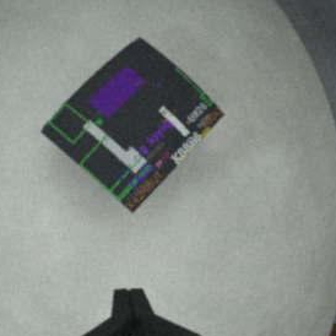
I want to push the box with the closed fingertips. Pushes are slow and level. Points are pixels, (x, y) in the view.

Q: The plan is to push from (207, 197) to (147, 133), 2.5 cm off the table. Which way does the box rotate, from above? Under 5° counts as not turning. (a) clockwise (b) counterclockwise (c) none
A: c
